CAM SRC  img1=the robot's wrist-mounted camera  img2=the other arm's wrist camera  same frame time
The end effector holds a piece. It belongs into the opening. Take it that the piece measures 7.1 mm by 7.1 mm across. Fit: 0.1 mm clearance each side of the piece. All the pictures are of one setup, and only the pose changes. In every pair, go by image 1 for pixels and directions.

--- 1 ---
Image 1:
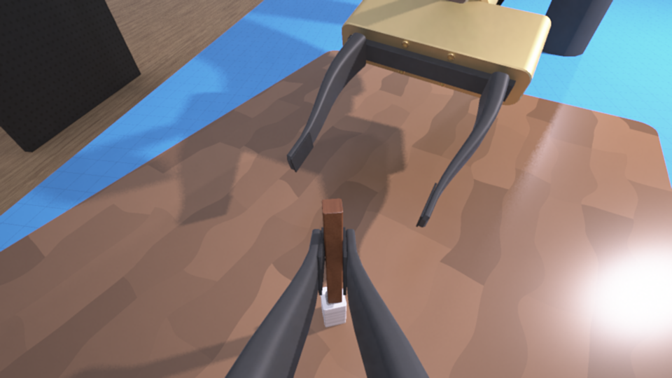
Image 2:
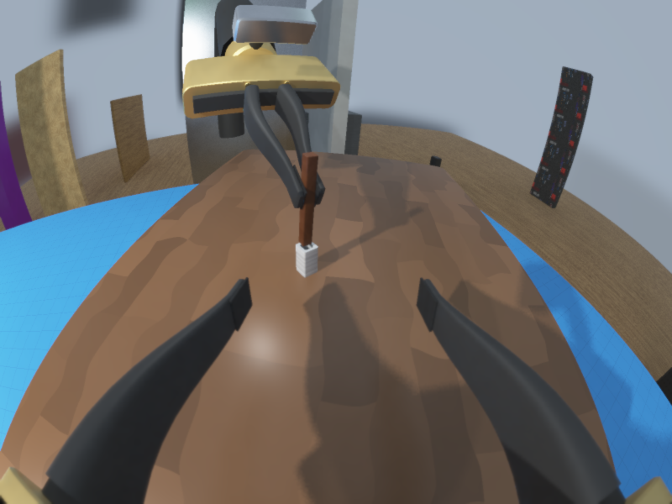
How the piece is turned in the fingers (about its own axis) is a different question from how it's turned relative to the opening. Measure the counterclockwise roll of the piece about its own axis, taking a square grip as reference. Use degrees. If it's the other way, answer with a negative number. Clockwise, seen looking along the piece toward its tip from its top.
5

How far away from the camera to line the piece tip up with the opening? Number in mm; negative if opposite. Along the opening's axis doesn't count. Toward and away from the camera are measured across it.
1.0

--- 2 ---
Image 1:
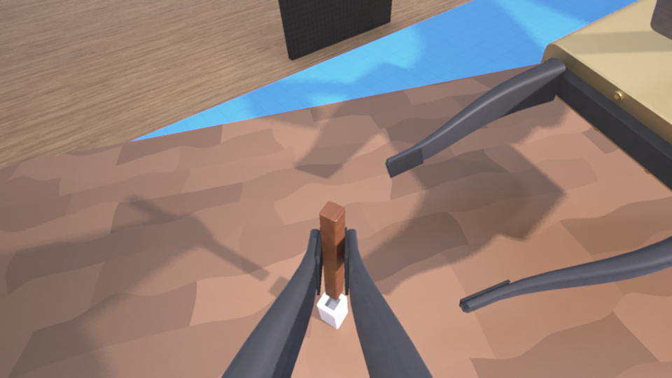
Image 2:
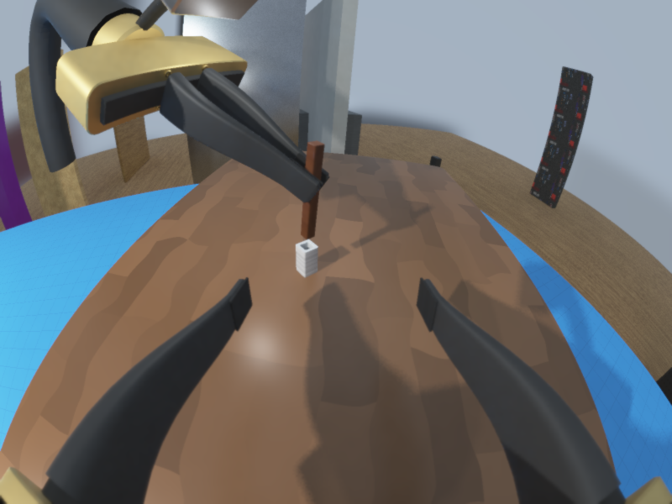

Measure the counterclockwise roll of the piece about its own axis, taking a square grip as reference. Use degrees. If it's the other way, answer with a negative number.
-30

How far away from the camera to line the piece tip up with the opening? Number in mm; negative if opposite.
-0.9

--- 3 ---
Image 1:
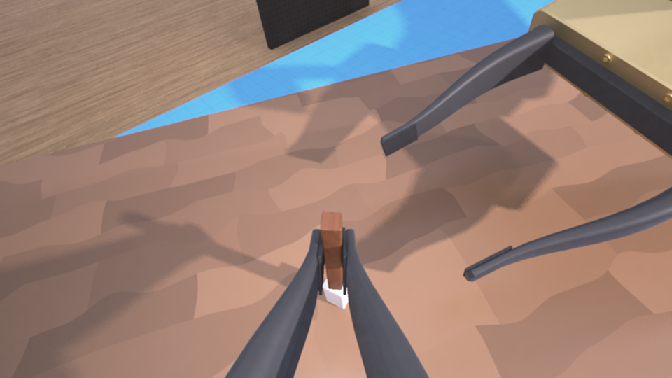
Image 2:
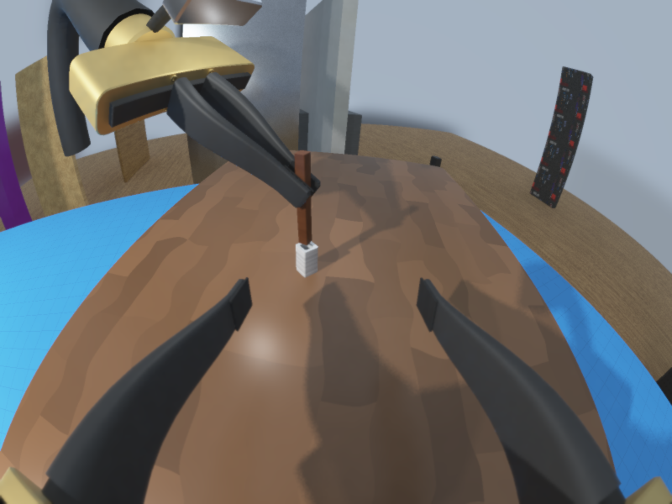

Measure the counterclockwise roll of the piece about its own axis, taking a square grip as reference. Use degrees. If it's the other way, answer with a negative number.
-3

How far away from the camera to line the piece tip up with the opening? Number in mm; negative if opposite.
1.4

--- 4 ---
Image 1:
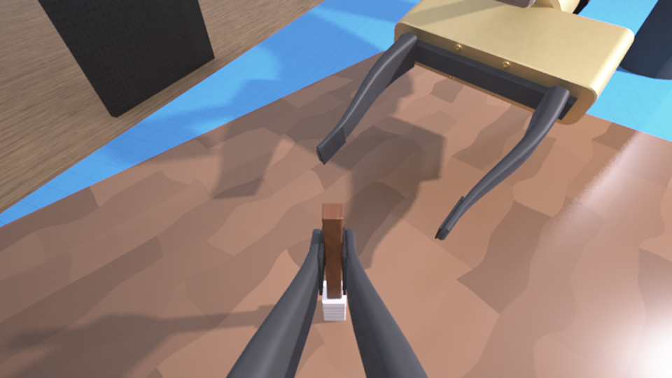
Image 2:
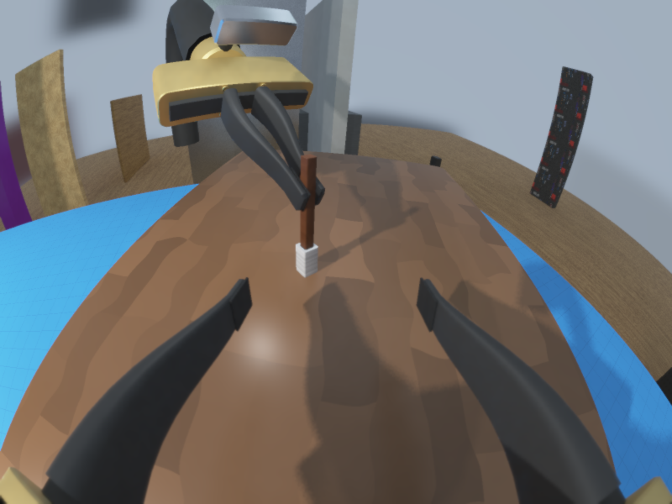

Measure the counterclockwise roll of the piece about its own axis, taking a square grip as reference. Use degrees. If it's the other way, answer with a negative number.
0

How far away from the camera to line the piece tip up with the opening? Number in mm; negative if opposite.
0.0
